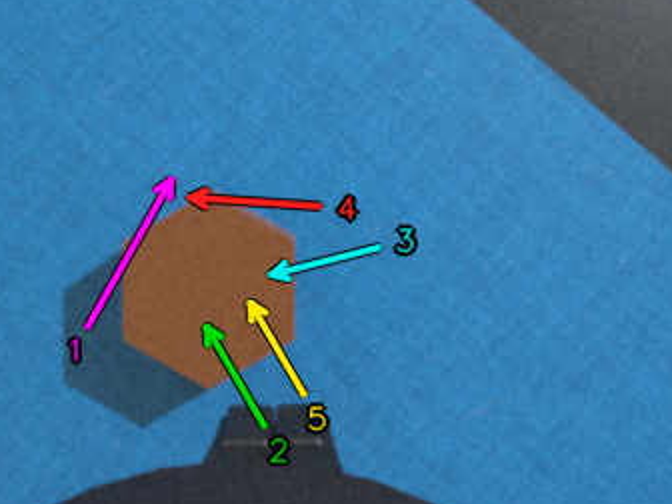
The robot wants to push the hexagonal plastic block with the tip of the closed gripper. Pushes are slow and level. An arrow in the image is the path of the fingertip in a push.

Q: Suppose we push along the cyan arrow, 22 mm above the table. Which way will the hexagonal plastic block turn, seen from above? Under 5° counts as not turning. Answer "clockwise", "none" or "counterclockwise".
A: none
